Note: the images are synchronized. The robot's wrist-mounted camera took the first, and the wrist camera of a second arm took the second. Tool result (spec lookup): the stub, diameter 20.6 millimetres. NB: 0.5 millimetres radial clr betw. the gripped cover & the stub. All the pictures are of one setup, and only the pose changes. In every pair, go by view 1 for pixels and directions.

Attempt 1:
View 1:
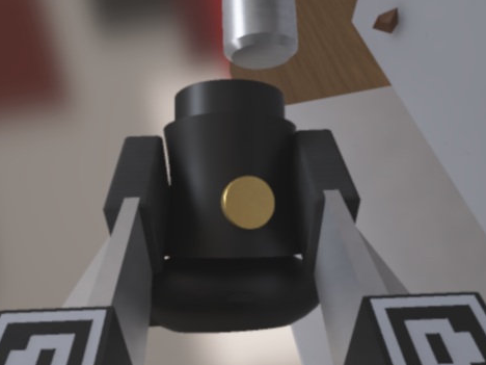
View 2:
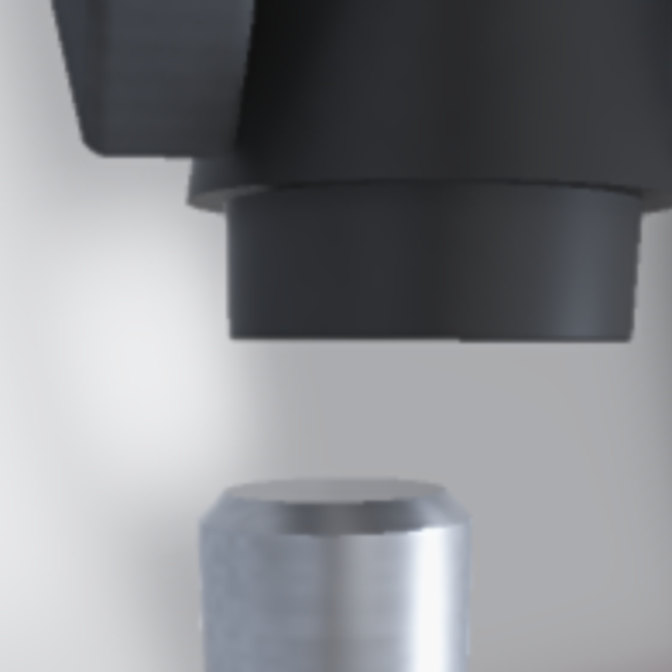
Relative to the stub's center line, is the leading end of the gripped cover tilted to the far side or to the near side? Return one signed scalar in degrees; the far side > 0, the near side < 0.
0
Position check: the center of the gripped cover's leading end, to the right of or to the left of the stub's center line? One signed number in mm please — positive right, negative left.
-9.4
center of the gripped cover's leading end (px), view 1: (229, 98)
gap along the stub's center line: 10.2 mm

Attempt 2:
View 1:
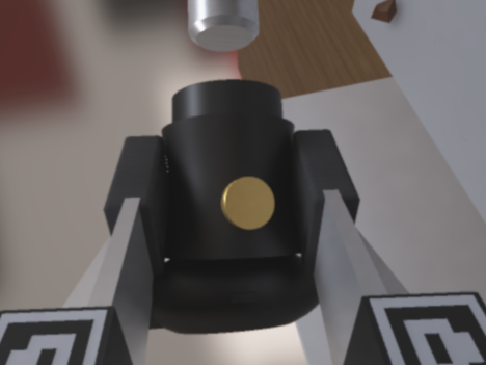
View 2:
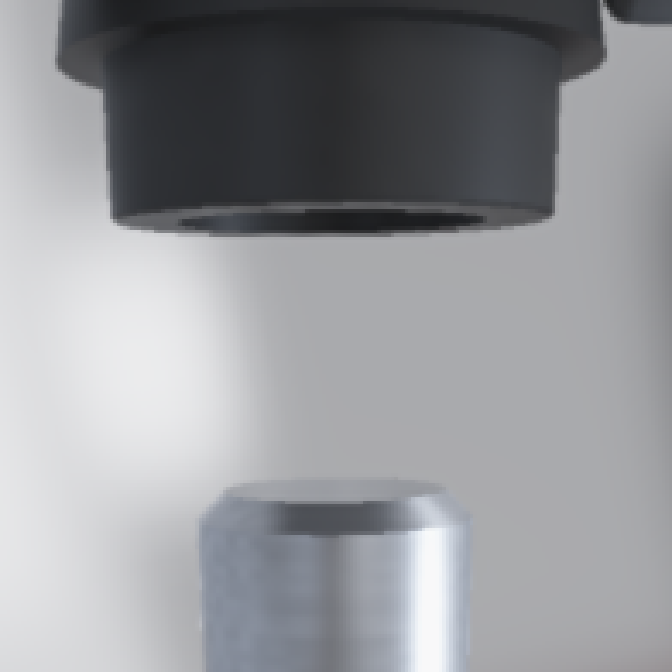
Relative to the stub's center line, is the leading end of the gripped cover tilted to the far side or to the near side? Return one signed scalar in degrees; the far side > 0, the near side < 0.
0
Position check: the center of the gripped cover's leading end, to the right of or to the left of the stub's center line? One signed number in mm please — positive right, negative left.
0.0
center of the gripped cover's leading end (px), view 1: (226, 98)
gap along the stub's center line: 18.2 mm
